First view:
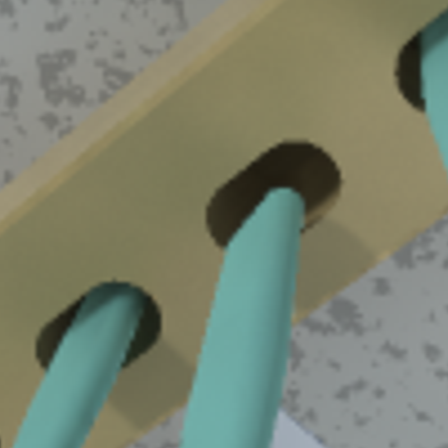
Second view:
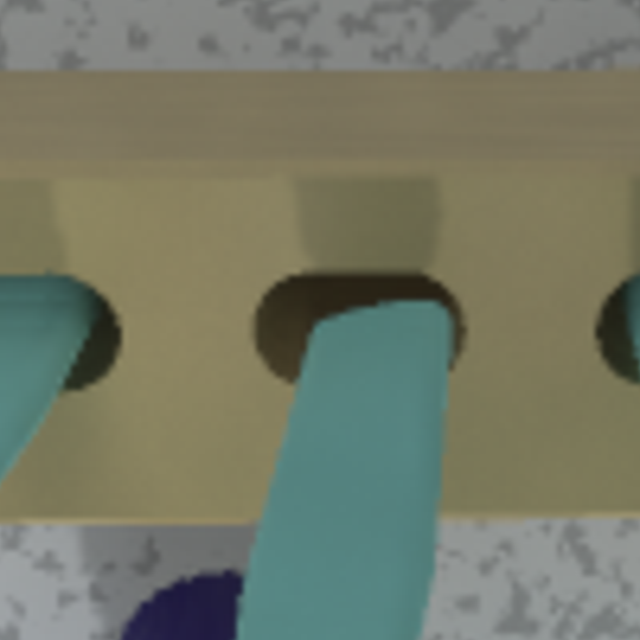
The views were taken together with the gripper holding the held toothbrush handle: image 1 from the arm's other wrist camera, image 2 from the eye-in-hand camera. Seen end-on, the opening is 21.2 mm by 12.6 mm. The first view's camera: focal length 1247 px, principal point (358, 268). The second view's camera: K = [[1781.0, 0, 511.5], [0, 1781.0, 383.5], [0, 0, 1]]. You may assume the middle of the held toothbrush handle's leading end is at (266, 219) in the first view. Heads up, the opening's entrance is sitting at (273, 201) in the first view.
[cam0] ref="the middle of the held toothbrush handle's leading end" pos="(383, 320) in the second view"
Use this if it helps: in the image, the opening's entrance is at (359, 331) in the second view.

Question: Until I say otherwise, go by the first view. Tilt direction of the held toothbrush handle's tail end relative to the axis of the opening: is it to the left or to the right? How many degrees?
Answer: 1° right
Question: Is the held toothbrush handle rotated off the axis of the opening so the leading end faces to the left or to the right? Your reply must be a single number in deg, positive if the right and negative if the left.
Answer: -1
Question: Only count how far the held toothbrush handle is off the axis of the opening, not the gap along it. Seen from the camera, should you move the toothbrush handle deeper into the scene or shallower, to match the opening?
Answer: Shallower
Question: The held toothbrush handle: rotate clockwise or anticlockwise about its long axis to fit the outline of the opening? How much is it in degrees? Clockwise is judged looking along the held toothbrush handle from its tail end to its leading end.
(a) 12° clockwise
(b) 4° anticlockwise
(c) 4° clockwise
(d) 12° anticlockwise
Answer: a
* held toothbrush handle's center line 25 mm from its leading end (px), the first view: (253, 290)
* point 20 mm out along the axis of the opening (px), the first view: (260, 257)
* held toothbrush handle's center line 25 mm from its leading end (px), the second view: (365, 422)
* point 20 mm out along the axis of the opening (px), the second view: (350, 411)
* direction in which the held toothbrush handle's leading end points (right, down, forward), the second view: [-0.01, -0.39, 0.92]
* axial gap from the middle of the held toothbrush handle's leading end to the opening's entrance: 0.0005 m
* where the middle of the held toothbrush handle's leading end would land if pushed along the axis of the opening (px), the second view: (383, 318)
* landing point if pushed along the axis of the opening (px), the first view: (266, 218)
